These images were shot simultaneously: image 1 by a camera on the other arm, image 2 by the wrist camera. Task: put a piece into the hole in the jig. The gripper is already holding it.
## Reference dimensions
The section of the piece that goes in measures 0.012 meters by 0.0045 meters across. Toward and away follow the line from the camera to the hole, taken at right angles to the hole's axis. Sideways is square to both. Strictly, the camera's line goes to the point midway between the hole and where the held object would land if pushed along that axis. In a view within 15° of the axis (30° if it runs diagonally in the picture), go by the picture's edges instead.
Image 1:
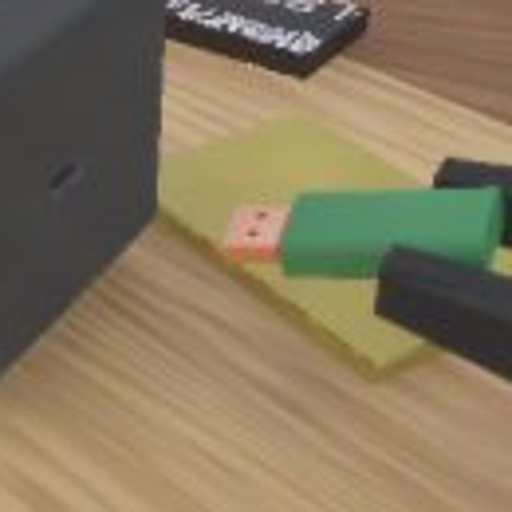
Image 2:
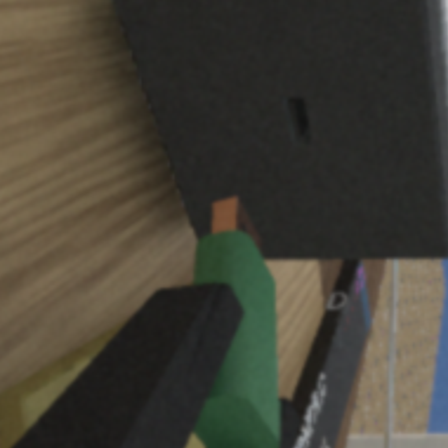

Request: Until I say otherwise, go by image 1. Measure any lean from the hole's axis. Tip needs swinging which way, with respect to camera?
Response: Toward the camera.
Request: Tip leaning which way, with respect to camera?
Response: Away from the camera.
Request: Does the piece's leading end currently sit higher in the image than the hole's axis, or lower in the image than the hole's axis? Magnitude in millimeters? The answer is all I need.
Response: Lower, 2 mm
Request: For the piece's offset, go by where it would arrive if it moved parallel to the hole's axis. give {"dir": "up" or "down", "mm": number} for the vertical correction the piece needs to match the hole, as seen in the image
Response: {"dir": "up", "mm": 2}
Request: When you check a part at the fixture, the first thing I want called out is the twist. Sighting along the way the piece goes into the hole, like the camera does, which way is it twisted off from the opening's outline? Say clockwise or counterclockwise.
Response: counterclockwise
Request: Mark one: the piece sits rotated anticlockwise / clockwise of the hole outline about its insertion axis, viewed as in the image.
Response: anticlockwise
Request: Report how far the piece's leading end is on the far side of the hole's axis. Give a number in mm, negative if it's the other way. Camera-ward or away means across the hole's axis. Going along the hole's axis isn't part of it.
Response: 4
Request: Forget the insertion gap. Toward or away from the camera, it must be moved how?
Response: Toward the camera
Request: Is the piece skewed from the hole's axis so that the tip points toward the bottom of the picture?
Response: Yes
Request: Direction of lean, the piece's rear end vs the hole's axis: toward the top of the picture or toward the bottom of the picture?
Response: Up
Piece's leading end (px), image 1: (230, 234)
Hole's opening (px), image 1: (67, 177)
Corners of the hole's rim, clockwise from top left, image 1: (51, 180), (83, 152), (83, 174), (52, 202)
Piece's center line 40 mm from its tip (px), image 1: (447, 233)
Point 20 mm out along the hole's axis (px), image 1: (159, 204)
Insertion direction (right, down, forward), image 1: [-0.87, -0.34, 0.36]
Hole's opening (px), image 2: (297, 121)
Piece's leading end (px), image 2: (237, 221)
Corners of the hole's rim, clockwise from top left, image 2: (281, 97), (303, 97), (313, 144), (292, 144)
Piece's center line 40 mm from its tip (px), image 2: (234, 390)
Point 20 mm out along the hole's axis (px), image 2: (274, 170)
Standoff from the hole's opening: 34 mm
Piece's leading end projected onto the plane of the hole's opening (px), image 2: (283, 131)
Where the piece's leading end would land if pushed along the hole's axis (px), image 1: (74, 187)
